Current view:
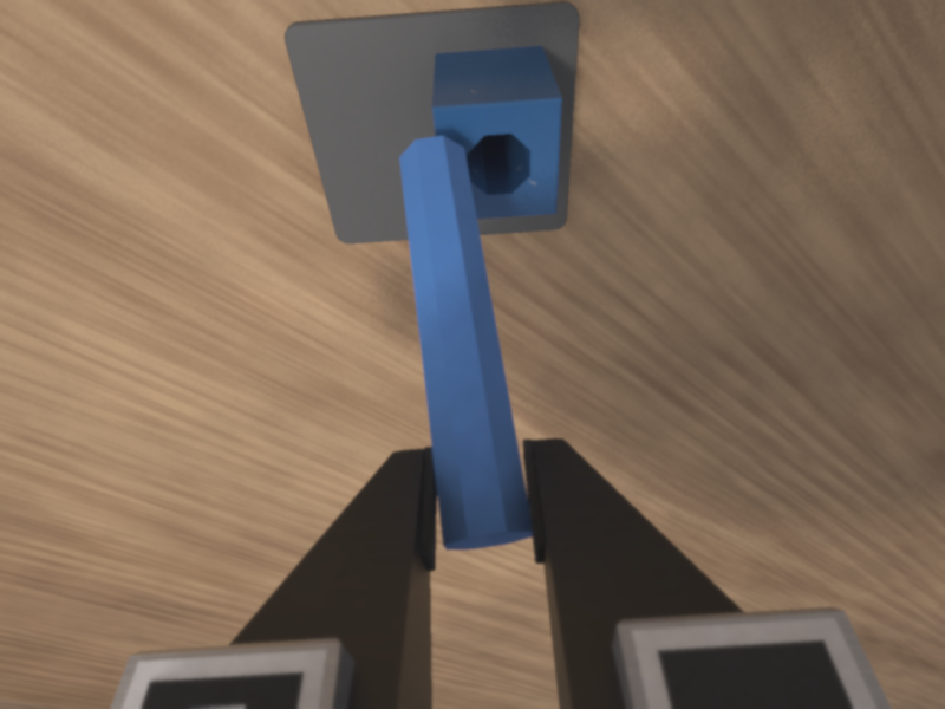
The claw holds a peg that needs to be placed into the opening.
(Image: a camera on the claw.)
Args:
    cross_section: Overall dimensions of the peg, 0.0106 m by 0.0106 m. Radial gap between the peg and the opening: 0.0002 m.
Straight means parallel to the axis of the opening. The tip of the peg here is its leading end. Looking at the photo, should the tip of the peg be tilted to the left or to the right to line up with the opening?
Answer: To the right.
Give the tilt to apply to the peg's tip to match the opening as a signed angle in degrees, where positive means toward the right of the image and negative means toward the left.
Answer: +6°
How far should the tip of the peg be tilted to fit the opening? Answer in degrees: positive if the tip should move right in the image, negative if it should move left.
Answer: +6°
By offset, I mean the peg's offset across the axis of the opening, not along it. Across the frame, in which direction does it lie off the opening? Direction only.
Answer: left
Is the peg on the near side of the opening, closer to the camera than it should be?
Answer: Yes
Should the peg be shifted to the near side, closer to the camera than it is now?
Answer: No
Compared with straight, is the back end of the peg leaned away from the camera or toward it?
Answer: Away from the camera
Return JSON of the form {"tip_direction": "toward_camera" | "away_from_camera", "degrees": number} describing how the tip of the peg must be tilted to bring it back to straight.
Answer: {"tip_direction": "away_from_camera", "degrees": 20}
